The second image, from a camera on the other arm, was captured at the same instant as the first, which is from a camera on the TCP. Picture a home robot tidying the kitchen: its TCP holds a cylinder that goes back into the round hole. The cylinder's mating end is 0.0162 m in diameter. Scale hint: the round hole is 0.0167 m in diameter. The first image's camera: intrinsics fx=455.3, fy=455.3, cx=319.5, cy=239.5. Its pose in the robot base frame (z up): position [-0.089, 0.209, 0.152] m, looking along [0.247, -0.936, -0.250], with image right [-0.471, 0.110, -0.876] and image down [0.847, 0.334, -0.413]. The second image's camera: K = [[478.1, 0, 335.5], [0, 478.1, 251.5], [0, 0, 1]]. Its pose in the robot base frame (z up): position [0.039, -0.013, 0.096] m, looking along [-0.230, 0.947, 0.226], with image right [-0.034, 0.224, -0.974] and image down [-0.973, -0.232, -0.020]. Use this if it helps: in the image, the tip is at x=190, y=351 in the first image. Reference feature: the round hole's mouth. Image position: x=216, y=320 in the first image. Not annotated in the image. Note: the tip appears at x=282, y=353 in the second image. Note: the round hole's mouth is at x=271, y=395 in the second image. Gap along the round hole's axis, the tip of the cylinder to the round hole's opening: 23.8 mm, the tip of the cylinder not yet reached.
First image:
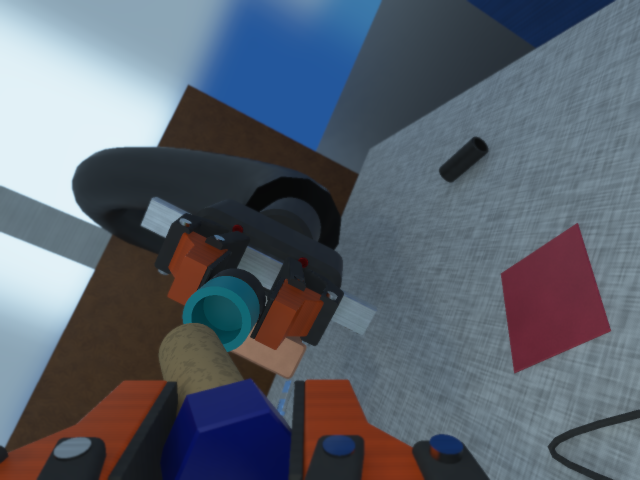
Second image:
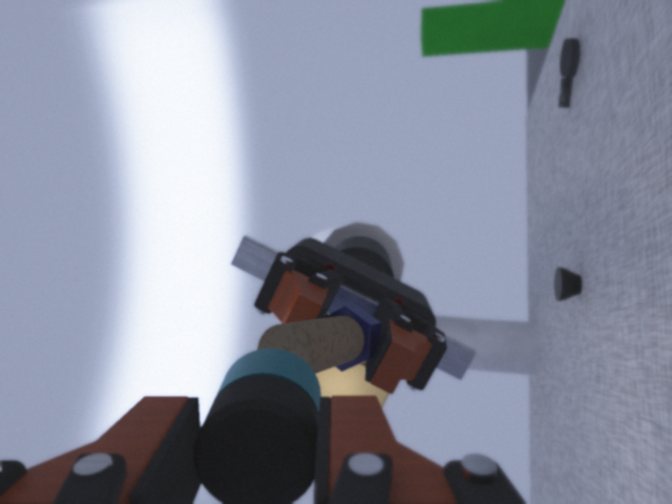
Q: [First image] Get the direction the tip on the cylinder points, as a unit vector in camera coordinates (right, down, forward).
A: [-0.41, -0.15, 0.90]
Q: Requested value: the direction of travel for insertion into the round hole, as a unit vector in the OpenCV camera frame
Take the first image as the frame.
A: [0.09, -0.19, 0.98]
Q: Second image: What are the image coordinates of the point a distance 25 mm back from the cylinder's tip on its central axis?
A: x=321, y=344
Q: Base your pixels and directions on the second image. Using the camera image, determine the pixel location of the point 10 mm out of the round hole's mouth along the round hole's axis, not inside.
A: x=275, y=375
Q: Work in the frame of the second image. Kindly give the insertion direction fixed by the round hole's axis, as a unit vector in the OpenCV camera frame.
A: [0.02, 0.19, -0.98]
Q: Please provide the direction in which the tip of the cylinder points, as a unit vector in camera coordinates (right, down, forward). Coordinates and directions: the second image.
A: [-0.41, -0.07, -0.91]
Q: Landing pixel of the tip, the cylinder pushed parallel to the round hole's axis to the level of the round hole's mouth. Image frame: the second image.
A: x=272, y=396
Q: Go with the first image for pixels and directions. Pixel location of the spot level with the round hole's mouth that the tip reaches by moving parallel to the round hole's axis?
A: x=217, y=320
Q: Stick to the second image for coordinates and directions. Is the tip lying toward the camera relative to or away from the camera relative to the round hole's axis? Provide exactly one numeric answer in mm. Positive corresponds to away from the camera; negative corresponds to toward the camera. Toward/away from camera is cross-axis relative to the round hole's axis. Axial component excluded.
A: +0.1
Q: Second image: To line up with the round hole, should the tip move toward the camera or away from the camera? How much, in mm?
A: 0.1 mm toward
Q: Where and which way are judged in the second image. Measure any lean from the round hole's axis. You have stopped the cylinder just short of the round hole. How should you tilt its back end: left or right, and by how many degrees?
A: Left, 28°
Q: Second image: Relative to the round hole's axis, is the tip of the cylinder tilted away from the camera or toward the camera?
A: Toward
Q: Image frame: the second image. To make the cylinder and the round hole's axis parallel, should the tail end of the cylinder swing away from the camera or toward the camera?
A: Toward
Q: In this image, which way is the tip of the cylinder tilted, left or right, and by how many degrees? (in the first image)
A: Left, 29 degrees
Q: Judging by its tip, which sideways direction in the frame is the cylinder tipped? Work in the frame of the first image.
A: Left
